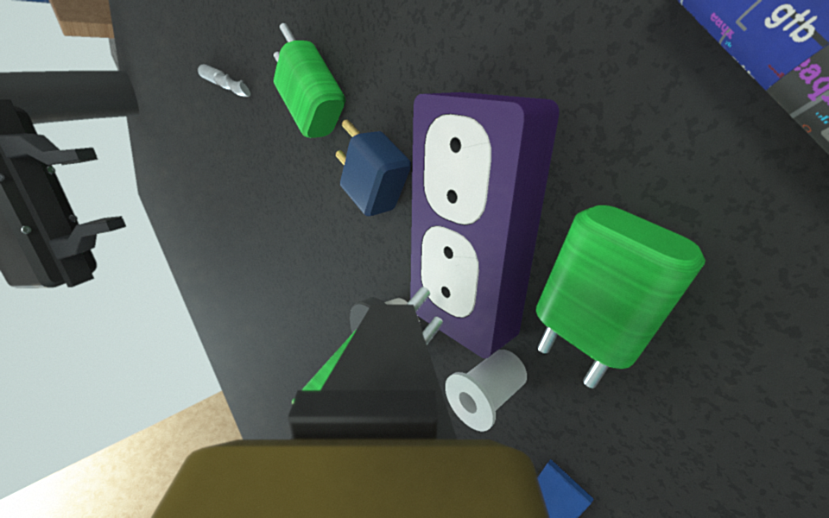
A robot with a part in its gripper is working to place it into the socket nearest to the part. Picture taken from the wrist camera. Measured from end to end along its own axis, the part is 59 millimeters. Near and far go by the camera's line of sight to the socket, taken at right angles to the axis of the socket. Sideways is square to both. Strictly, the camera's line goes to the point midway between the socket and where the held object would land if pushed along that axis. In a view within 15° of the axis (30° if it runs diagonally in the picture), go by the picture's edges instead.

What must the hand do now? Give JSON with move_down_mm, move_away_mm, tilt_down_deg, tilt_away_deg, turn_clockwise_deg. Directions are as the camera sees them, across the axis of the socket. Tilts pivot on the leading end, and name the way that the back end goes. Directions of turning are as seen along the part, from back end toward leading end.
{"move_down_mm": -9.1, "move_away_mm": 1.8, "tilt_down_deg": -21, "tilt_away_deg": -14, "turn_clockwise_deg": 2}
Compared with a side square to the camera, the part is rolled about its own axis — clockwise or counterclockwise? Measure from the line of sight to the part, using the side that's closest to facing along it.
counterclockwise
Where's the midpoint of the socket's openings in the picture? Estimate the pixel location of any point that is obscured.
(447, 272)
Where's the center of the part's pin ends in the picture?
(433, 305)
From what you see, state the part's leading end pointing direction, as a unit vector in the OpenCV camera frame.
[0.61, -0.67, 0.42]
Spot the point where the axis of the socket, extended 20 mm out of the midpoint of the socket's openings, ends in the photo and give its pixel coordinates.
(411, 289)
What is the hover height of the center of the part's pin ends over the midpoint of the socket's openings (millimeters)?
15.5
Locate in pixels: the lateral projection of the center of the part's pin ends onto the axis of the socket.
(420, 285)
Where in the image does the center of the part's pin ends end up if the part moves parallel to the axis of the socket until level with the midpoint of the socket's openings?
(459, 291)
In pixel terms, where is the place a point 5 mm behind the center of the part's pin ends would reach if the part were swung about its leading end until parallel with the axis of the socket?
(424, 310)
